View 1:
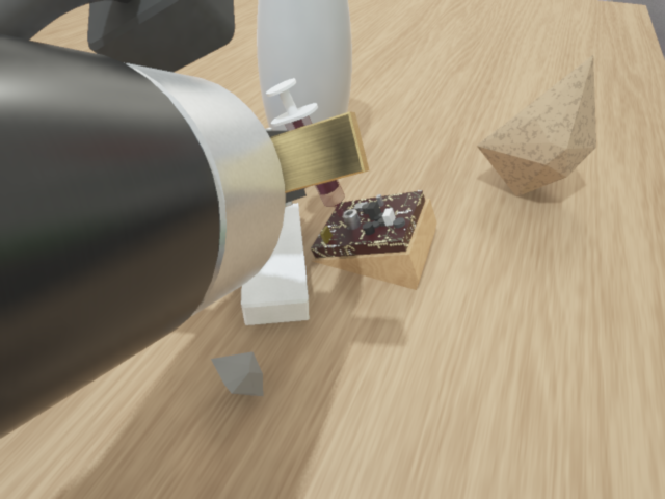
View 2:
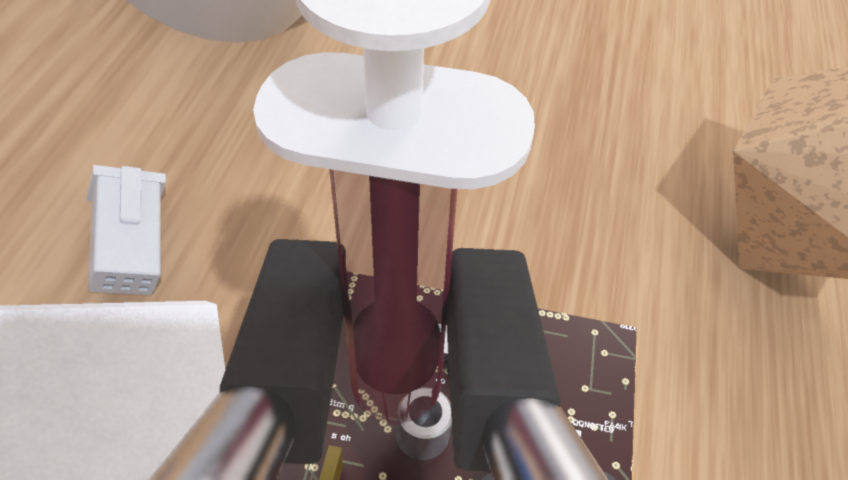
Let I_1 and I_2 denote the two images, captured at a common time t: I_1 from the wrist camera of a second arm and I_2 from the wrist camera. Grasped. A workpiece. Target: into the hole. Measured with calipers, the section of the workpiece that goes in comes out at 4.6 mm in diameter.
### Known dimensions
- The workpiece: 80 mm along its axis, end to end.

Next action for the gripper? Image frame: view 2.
Move the workpiece 5 mm right and 1 mm to the far side. Then push it straight in.
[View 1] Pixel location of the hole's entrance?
(349, 213)
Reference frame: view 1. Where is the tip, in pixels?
(341, 215)
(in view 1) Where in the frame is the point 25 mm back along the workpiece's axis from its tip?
(324, 179)
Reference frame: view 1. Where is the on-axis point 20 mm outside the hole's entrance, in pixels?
(337, 184)
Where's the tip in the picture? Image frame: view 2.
(396, 414)
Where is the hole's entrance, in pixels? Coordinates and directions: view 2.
(425, 411)
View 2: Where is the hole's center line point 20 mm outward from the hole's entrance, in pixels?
(433, 348)
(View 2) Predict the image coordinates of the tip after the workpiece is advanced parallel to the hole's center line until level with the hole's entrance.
(396, 415)
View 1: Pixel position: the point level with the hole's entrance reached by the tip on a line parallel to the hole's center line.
(341, 215)
